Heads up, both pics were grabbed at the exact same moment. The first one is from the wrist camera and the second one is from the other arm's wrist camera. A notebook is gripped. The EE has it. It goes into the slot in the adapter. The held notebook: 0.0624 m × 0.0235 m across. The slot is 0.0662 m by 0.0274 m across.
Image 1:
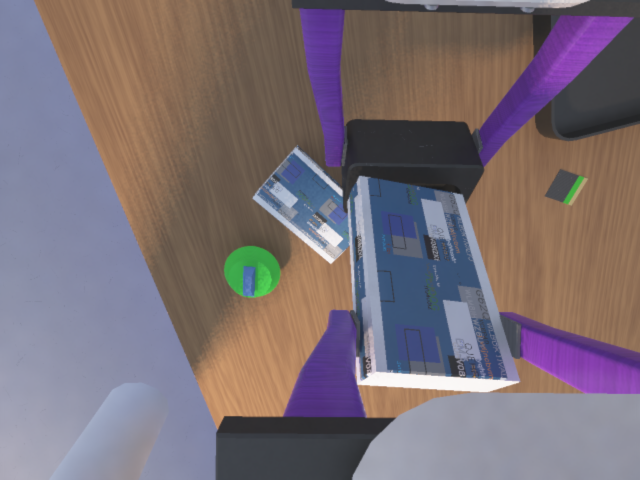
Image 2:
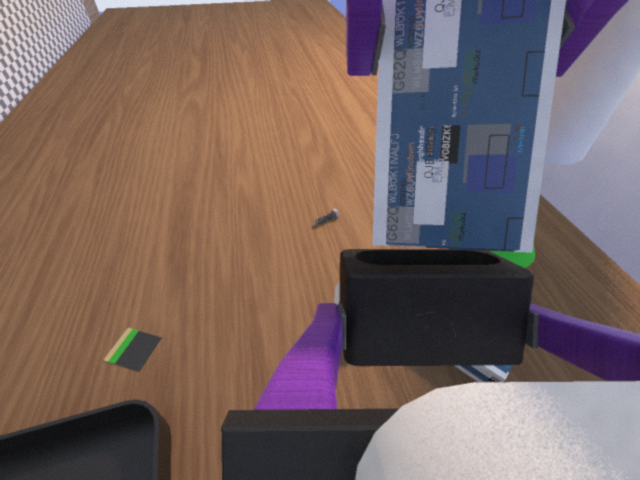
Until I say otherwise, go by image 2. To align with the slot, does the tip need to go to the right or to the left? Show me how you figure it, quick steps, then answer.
Tip at (446, 243), slot at (425, 256)
Gap along the axis ≈ 9.2 mm
Pushed straight in, it lands at (444, 263)
Its miss has a component of 19.1 px to the right
Scale that way ≈ 2.31 px/mm
Offset = 19.1 / 2.31 = 8.3 mm
Answer: Left

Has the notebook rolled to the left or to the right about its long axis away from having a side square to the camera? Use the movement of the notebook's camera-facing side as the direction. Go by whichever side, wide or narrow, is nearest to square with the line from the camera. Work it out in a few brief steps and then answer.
Across its tip, its midline runs from (374, 240) to (523, 246)
Square to the camera, that would run from (376, 237) to (526, 248)
So it's rolled about 9° to the right
Answer: Right

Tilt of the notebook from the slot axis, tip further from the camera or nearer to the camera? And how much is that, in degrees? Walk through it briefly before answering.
If it were straight, the notebook would be seen about 78° from end-on
It's seen about 78° from end-on
Its tail end leans 78 - 78 = 0°
Answer: 0°

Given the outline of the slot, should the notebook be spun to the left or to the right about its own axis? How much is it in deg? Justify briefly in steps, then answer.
Across its tip, its midline runs from (374, 240) to (523, 246)
Matched to the slot, that would run from (375, 243) to (516, 242)
So it's rolled about 13° to the left
Answer: 13° right

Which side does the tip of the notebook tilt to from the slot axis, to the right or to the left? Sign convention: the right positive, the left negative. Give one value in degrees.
0

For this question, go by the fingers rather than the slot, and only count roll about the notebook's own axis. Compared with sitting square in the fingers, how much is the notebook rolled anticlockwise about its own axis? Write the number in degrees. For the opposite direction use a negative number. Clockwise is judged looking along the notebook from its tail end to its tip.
-13

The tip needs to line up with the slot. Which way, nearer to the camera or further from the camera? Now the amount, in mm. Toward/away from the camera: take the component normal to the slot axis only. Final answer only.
8.9 mm further

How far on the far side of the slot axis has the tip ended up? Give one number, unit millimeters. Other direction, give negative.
-8.9
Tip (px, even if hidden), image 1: (403, 198)
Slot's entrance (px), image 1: (404, 199)
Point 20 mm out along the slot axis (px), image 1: (409, 225)
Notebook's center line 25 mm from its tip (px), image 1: (409, 233)
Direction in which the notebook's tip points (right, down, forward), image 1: [0.00, -0.82, 0.57]
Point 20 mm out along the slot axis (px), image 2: (428, 215)
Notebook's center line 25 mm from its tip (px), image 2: (450, 185)
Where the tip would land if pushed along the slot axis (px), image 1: (401, 186)
